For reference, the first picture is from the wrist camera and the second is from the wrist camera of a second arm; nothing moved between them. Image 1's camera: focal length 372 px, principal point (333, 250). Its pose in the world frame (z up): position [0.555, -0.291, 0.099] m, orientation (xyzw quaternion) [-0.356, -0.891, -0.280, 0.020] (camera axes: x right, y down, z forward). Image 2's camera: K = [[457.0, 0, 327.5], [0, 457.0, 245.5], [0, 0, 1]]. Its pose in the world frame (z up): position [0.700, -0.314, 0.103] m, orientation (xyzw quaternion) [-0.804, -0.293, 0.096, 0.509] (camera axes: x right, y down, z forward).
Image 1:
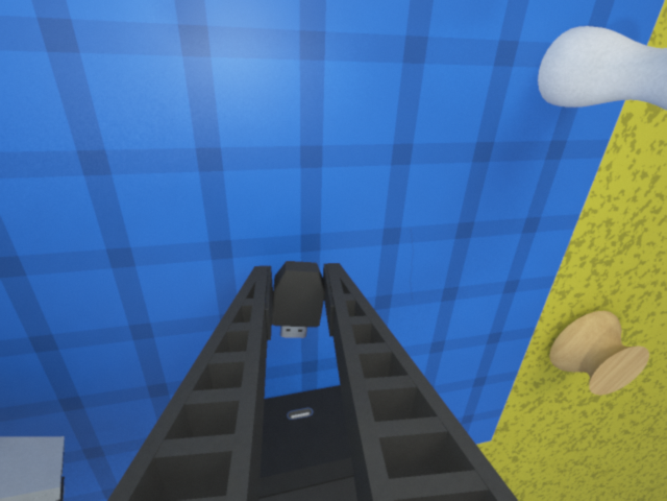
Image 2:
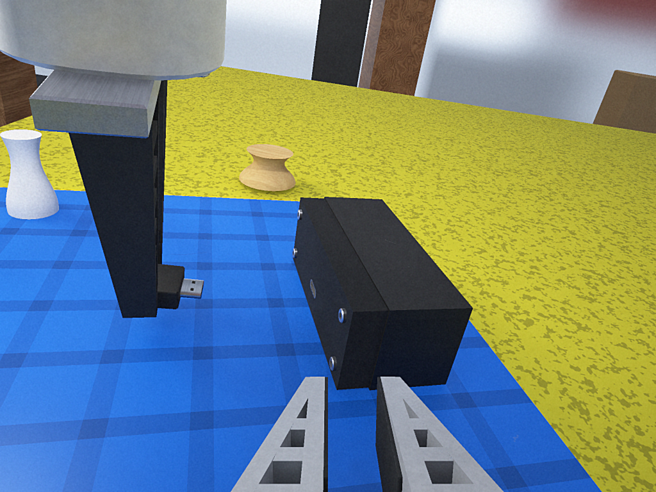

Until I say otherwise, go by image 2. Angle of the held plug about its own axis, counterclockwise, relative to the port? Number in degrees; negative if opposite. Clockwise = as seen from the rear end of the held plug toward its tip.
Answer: -7
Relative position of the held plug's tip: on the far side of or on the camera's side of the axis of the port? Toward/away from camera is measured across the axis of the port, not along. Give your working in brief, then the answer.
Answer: Image 2: tip at (202, 289), port at (313, 288)
Image 1: tip at (293, 335), port at (300, 413)
Let g be the gap along the axis, d the offset away from image 2's camera, and s the offset downward in image 2
s ≈ -0.2 mm
In image 2 it looks 37.5 mm out along the axis: 0.97 g + 0.24 d = 37.5
In image 1 it looks -1.4 mm across the axis (right is positive): 0.74 d - 0.67 s = -1.4
Solving: g = 39.2 mm, d = -2.1 mm
Answer: Camera's side
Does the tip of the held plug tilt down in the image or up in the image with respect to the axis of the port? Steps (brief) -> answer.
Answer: Tip at (202, 289)
10 mm back along its center line: (172, 286)
If it were straight, that would be at (171, 289)
The difference has a component of 3.2 px up in the image
At about 2.99 px/mm, that's 3.2 / 2.99 = 1.1 mm
Its rear end leans asin(1.1 / 10) = 6° that way, so its tip points down in the image
Answer: Down
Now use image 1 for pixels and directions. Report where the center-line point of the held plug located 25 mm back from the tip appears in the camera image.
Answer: (301, 268)
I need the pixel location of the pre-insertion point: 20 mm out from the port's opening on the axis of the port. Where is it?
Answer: (298, 375)
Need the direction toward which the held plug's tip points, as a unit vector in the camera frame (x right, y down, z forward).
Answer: [-0.15, 0.85, 0.51]
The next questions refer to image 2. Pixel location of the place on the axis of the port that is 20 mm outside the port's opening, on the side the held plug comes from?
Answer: (258, 289)
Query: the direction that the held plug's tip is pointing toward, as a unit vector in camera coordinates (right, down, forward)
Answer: [0.97, 0.11, 0.20]
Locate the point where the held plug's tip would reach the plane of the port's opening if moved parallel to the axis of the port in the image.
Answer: (314, 288)
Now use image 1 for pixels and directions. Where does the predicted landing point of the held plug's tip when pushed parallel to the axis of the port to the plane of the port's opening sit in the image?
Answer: (296, 417)
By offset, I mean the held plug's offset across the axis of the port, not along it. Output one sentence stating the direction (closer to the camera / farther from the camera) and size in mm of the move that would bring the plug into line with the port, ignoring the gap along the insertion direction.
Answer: Move it 1.5 mm farther from the camera.
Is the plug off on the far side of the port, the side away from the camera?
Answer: No
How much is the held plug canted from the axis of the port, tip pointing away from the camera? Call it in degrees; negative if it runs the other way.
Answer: 2
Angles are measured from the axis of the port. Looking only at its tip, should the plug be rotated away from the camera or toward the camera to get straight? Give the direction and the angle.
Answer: Toward the camera, 2°
